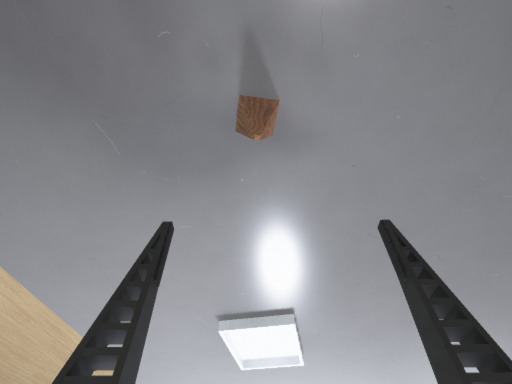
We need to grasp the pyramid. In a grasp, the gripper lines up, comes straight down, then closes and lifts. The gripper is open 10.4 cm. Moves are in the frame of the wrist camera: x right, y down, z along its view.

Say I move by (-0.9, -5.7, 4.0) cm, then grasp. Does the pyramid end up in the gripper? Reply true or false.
false

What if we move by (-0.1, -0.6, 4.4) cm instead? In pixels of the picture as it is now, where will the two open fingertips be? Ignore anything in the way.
(189, 209) and (349, 207)

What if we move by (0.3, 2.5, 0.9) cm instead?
(182, 270) and (376, 268)
